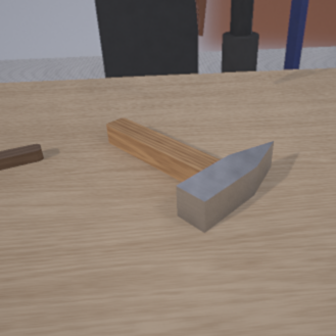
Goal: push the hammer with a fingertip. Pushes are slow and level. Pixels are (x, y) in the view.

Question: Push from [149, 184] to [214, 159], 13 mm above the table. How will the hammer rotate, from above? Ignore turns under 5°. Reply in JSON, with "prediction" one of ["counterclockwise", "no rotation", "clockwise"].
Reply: {"prediction": "clockwise"}
